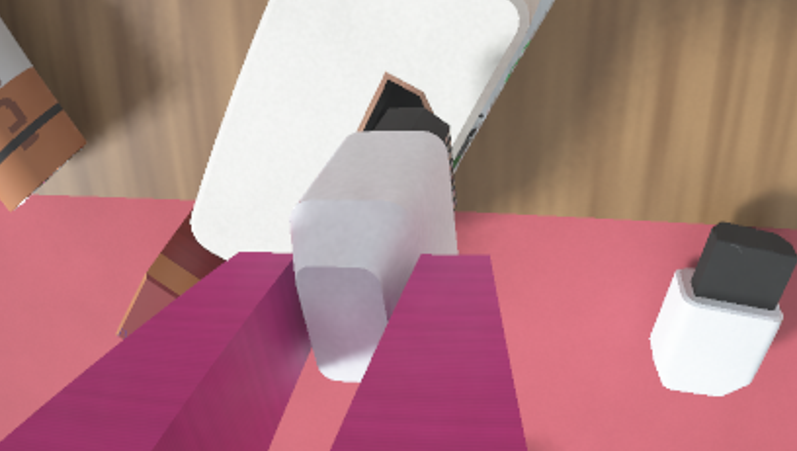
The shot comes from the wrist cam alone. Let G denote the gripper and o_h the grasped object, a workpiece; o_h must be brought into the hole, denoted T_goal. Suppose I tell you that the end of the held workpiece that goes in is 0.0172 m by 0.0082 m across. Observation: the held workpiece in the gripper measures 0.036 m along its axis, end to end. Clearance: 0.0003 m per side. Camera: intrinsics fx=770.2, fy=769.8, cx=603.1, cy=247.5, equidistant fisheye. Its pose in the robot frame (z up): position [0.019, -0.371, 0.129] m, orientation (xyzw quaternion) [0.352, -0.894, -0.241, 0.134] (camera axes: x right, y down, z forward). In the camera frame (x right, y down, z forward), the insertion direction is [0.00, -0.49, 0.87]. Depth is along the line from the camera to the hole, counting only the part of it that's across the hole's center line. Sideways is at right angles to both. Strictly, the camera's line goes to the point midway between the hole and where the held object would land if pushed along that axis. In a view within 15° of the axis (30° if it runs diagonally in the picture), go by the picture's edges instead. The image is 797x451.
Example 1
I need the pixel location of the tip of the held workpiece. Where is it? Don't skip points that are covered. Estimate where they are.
x=424, y=164
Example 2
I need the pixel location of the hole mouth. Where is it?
x=389, y=141
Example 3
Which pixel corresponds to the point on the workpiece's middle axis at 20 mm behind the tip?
x=387, y=240
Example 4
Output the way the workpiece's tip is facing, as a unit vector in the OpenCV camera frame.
[0.02, -0.53, 0.85]
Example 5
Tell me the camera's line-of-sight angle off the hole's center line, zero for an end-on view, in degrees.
26
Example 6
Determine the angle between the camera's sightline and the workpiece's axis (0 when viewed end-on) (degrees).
29
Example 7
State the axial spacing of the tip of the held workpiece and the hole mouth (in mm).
9
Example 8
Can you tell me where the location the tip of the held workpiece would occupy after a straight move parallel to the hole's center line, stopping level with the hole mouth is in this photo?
x=437, y=141
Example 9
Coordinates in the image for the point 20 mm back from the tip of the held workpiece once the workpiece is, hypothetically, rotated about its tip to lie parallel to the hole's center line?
x=389, y=233
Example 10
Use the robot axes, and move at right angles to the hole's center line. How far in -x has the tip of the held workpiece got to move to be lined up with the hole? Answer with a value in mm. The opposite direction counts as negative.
-5
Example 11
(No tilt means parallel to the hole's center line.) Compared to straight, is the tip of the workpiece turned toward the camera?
Yes
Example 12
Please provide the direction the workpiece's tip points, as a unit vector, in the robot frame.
[-0.06, -0.06, -1.00]
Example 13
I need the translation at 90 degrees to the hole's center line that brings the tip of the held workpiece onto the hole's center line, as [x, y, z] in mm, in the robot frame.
[5.4, 5.0, -0.5]
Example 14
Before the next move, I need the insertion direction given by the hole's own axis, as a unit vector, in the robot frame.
[-0.08, -0.02, -1.00]
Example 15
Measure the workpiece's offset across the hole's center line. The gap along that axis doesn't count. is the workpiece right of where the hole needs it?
yes
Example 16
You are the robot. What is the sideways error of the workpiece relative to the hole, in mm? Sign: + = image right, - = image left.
+6 mm
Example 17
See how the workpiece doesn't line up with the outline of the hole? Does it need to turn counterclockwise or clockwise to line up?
clockwise
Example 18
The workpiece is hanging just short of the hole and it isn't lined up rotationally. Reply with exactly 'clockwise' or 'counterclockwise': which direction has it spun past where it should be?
counterclockwise
